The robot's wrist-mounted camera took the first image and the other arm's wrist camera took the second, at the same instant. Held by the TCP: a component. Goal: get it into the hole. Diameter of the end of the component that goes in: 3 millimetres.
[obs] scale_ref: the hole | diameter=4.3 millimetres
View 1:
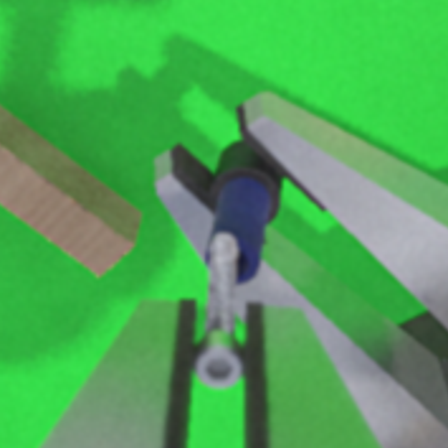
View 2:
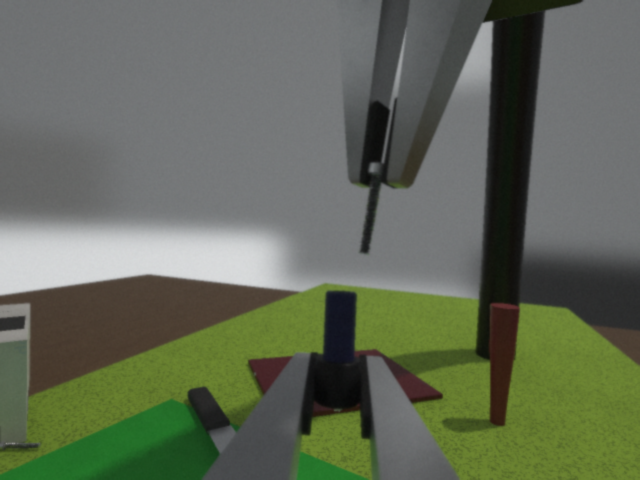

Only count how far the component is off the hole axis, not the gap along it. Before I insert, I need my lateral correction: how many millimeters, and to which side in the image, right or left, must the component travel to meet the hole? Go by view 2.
5 mm, left

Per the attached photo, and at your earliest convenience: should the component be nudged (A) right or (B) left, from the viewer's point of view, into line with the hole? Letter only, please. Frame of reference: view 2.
B

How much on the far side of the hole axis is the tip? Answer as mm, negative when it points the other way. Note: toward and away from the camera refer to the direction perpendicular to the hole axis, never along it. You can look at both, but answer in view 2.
7

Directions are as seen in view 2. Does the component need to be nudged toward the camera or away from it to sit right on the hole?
Toward it
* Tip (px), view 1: (223, 245)
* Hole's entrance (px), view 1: (232, 263)
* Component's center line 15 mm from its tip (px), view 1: (220, 323)
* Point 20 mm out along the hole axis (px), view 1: (210, 374)
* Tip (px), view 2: (364, 253)
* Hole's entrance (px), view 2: (341, 291)
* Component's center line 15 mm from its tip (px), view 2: (374, 193)
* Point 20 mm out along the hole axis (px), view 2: (344, 202)
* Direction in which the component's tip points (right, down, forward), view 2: [-0.17, 0.98, -0.04]
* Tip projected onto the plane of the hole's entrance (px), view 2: (362, 290)
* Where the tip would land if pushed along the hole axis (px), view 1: (232, 203)
